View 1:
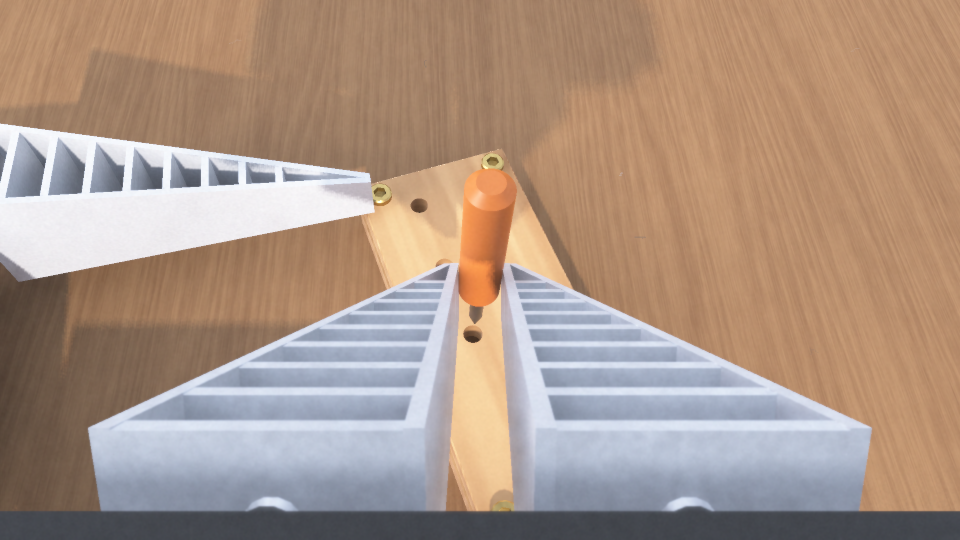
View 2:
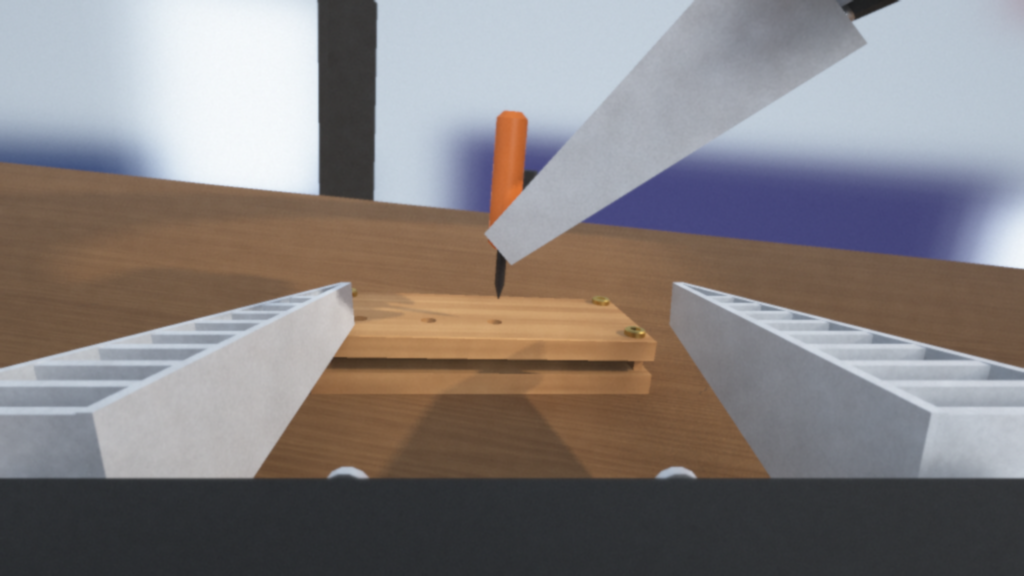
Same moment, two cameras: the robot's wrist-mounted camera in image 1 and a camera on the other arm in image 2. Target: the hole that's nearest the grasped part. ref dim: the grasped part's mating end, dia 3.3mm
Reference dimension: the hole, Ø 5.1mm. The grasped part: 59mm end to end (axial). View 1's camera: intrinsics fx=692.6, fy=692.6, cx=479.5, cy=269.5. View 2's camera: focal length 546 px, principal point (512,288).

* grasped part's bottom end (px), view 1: (474,323)
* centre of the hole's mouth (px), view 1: (472,334)
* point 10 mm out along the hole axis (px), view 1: (474,317)
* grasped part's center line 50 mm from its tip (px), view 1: (488,209)
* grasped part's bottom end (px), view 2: (498,298)
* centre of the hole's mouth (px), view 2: (494,321)
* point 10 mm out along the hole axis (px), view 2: (496,292)
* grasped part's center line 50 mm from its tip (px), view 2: (510,141)
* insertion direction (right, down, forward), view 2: [-0.08, 0.96, 0.26]
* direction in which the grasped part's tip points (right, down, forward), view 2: [-0.08, 0.96, 0.26]
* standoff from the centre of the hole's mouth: 8.1 mm
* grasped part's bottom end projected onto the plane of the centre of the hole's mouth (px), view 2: (496,322)
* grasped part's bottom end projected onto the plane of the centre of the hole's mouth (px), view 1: (473,336)

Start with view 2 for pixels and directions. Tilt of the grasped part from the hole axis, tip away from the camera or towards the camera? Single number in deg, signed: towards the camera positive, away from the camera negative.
0

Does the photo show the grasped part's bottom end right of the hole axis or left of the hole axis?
right

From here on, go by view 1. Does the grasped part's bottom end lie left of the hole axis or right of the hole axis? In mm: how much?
right, 0.1 mm
